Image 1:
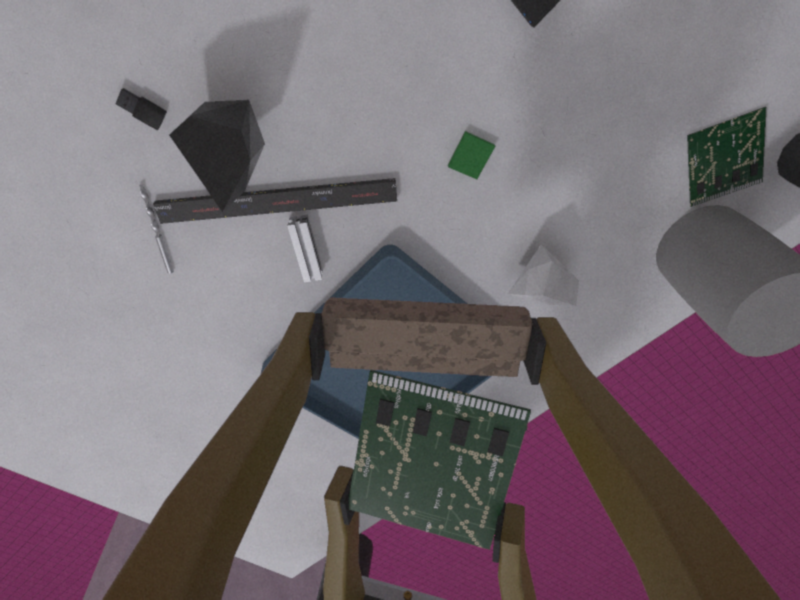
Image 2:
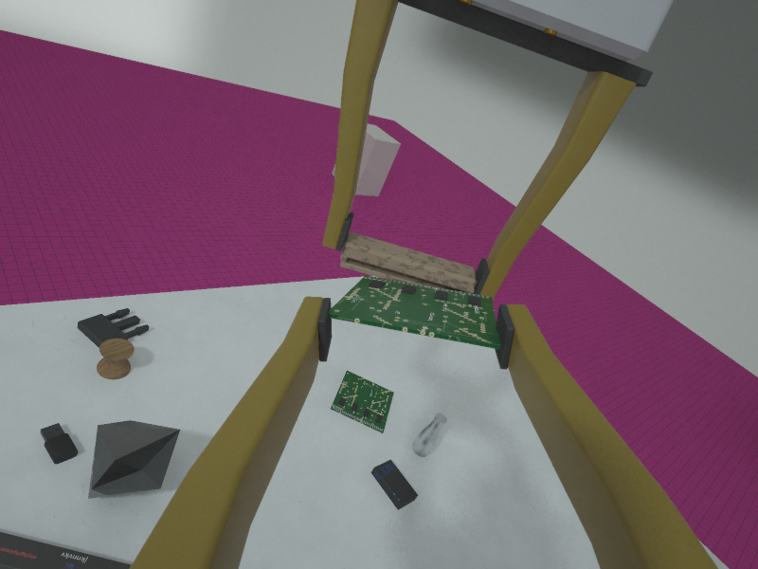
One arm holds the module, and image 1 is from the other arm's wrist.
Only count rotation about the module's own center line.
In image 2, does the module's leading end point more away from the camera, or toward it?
away
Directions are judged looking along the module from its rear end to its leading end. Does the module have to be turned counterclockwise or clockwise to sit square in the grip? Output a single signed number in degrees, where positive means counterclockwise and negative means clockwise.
6
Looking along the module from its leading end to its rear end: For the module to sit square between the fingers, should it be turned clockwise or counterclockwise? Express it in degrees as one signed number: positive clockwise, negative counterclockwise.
6
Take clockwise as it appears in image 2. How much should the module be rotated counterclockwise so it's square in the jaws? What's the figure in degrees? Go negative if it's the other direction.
6
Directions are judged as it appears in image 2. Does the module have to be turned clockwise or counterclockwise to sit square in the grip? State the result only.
counterclockwise
